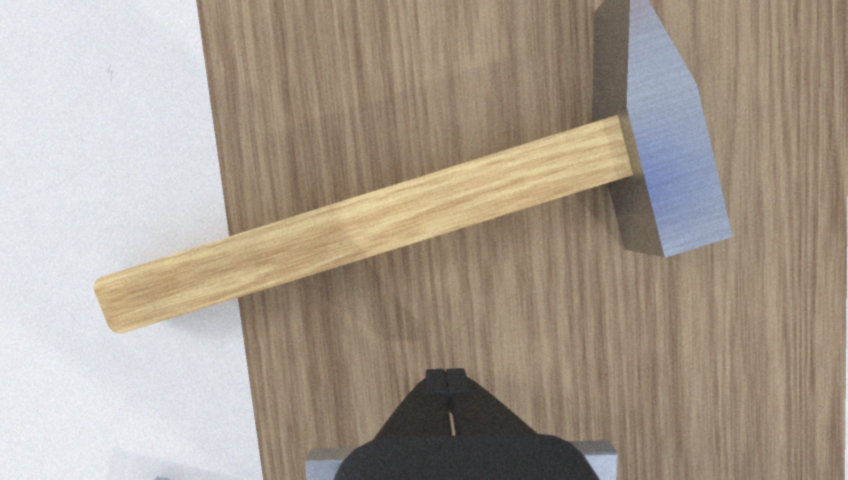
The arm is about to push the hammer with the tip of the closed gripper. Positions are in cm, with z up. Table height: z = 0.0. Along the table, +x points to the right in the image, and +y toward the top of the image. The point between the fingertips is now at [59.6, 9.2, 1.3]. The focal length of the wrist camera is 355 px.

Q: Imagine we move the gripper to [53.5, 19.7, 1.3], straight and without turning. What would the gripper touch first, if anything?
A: The hammer

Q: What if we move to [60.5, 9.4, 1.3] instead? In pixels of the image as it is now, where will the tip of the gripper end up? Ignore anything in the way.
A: [463, 373]
